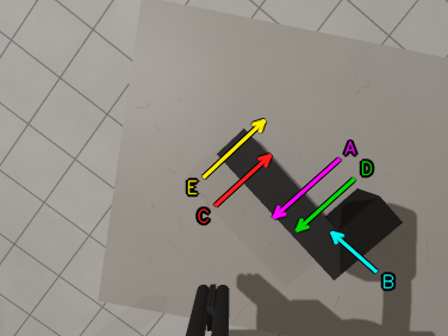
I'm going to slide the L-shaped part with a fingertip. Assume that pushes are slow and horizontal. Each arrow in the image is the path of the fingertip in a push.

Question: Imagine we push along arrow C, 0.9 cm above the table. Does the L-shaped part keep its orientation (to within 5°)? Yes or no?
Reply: No
